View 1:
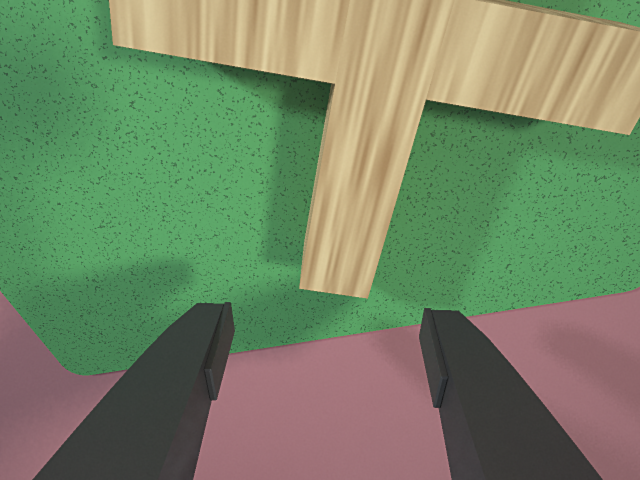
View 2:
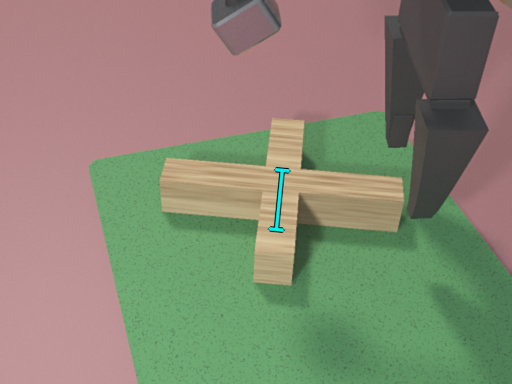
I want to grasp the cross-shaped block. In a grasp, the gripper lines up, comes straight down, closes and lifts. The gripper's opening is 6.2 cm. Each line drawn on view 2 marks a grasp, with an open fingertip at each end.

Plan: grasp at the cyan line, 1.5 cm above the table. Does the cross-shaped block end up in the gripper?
No.
